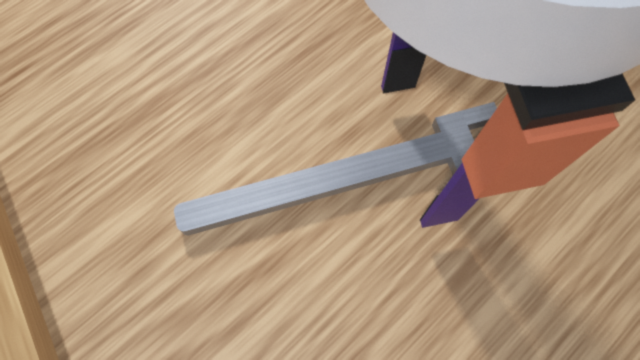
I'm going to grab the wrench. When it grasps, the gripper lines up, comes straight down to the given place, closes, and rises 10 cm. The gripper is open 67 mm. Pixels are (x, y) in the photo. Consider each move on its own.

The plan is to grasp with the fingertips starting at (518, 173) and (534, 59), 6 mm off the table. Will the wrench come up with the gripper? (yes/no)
no

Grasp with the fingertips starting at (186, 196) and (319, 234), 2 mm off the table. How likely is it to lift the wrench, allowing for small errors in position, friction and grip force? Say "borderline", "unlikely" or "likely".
borderline

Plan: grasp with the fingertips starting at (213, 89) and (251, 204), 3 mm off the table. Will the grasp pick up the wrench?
No.

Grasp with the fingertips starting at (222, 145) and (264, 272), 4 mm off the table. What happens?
It's held firmly, and lifts cleanly.

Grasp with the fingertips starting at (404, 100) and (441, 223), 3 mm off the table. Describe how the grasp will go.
It's held firmly, and lifts cleanly.

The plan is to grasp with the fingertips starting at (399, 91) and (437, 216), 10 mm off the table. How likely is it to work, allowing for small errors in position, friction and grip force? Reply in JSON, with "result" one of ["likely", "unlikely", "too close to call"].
{"result": "unlikely"}

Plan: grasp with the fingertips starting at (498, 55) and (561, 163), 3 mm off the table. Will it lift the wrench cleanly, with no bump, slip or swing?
No
